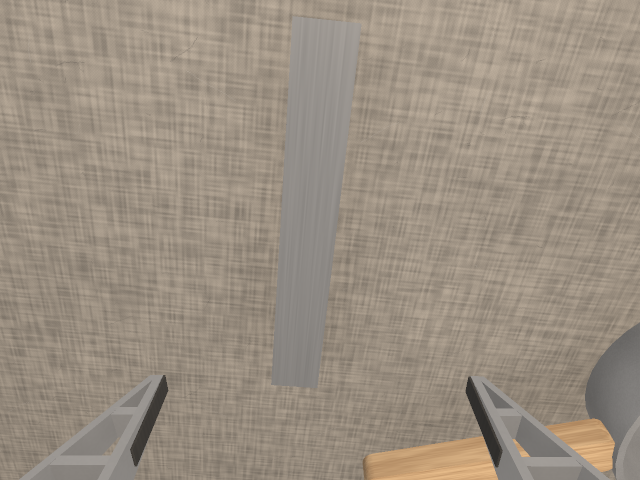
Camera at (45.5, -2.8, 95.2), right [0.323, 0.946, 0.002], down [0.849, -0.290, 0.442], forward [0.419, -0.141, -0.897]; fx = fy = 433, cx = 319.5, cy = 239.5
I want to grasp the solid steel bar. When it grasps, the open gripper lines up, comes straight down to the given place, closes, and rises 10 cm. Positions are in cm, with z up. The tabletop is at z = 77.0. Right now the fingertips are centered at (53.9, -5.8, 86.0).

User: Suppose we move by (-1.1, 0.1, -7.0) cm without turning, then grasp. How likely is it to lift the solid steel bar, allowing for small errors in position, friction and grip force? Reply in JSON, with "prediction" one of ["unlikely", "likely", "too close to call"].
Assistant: {"prediction": "too close to call"}
